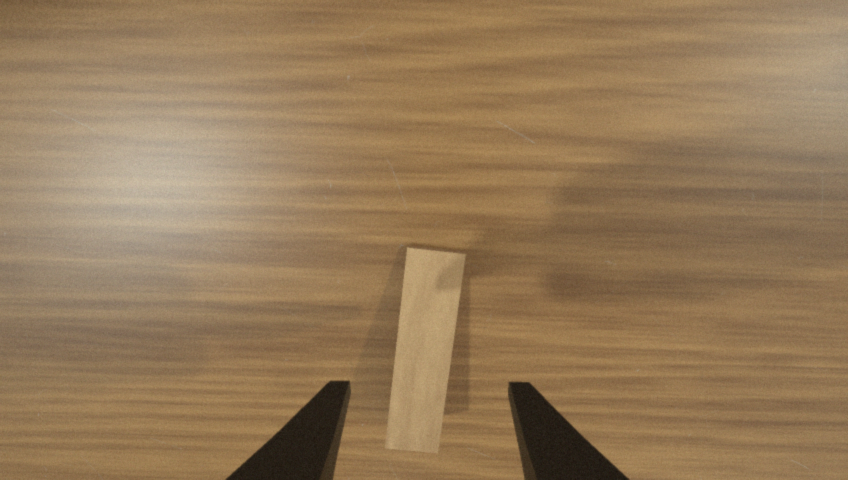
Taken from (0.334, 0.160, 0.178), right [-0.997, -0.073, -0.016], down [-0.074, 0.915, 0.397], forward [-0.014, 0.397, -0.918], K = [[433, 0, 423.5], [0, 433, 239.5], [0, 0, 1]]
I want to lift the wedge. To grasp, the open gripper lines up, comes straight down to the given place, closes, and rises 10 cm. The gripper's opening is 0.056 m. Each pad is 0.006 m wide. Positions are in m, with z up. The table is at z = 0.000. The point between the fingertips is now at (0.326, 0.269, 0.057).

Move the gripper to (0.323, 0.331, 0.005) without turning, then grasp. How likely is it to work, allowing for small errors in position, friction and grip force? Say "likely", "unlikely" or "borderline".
likely
